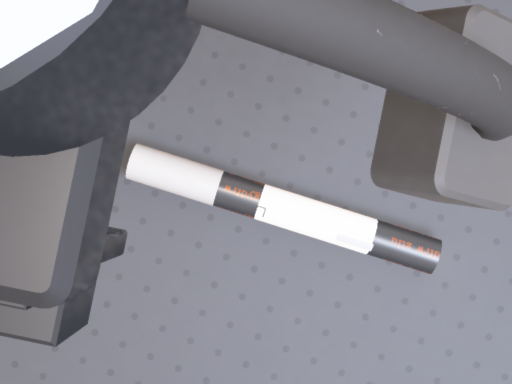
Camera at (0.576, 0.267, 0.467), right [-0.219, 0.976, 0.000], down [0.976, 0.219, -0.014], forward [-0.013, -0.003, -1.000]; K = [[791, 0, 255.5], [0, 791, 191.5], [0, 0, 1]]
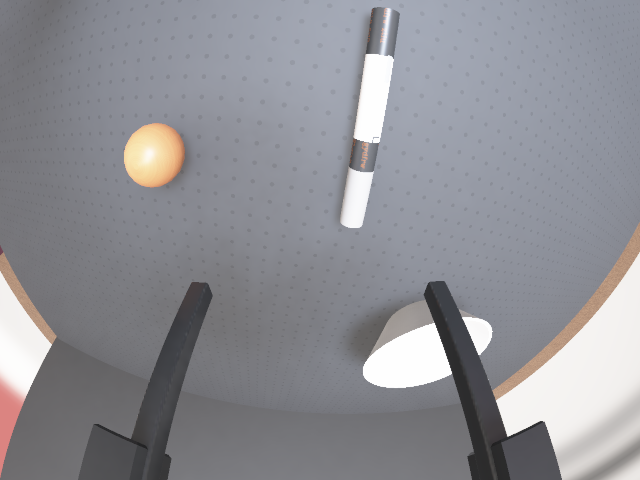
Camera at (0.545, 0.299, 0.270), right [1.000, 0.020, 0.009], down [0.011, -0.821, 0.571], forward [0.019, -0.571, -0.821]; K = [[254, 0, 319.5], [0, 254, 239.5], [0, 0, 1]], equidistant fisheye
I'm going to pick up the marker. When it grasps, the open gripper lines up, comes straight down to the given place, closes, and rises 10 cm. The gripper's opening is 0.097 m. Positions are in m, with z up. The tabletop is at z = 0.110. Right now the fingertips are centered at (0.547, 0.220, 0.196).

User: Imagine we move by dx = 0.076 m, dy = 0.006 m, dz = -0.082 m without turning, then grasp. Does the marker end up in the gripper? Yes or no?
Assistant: No
